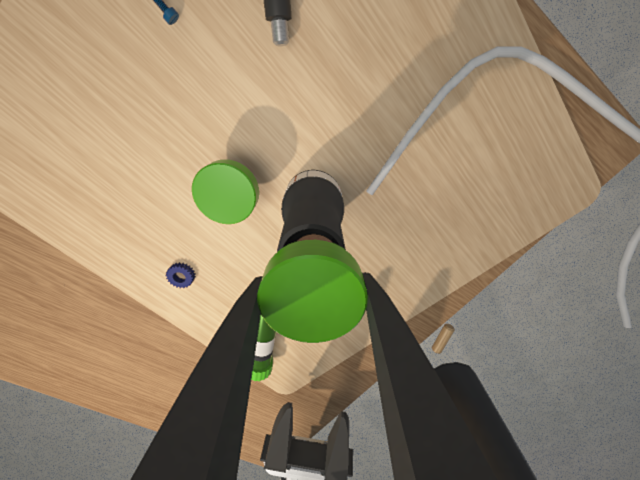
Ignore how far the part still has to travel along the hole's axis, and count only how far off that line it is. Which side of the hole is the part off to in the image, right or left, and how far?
Right, 1.3 mm
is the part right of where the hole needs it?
yes
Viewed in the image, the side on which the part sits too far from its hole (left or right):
Right
